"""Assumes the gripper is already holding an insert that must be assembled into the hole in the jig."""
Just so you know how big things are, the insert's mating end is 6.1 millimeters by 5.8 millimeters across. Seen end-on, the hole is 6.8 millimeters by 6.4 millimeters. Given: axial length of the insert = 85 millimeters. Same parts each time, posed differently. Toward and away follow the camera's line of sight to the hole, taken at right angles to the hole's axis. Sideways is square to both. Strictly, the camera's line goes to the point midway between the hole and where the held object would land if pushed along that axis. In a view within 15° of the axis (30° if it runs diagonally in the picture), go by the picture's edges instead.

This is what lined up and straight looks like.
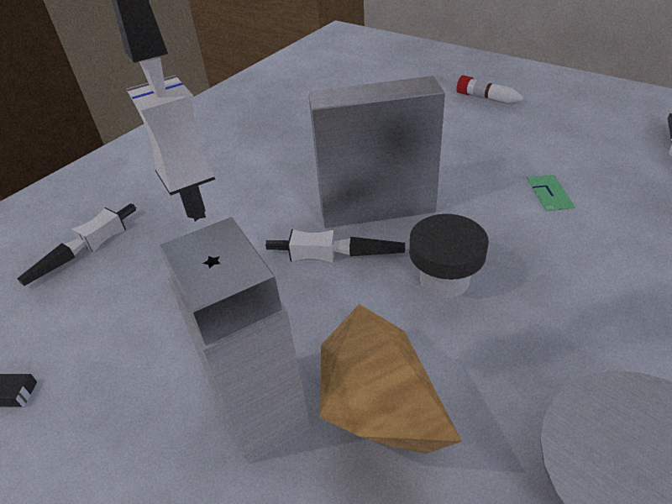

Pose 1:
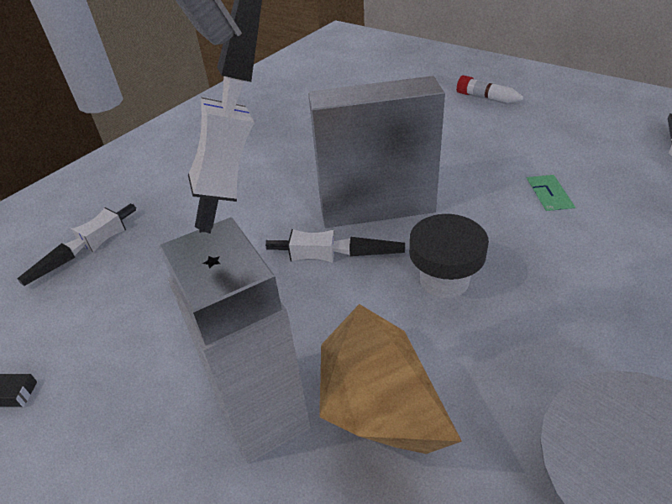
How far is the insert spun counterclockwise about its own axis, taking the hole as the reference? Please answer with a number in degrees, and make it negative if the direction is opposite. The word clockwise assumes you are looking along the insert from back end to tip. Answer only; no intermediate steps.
-13

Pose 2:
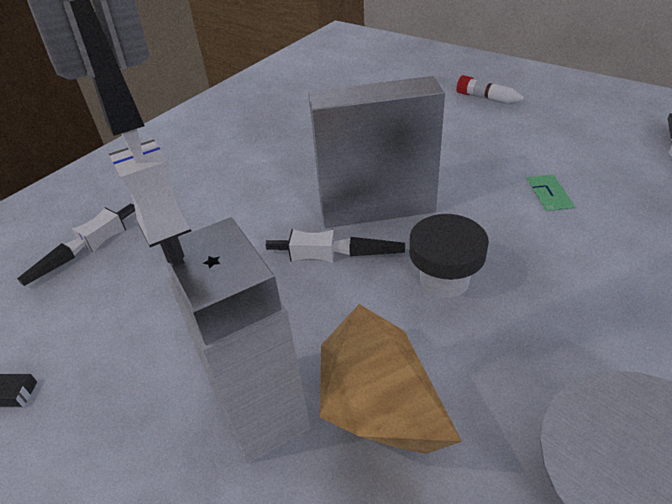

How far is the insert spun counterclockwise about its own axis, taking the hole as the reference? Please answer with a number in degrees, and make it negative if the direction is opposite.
0

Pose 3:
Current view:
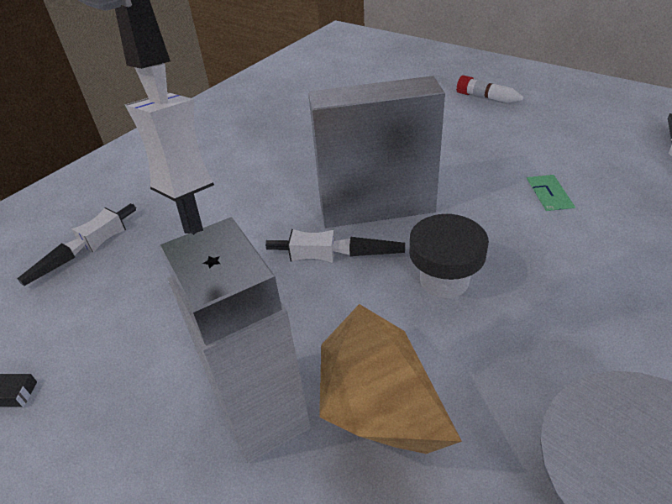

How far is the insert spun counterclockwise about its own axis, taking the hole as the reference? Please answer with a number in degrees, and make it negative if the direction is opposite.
15
